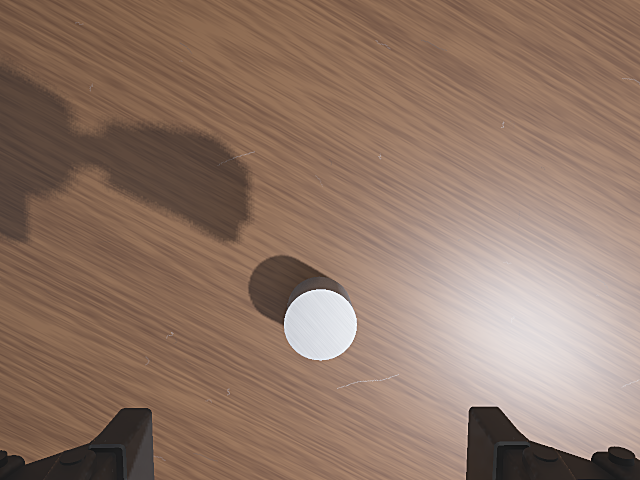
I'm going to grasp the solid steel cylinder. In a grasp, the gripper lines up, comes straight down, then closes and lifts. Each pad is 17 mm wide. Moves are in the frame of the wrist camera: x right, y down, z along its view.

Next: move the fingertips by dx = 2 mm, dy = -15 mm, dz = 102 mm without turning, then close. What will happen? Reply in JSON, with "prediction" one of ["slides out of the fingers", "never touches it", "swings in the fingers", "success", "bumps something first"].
{"prediction": "success"}
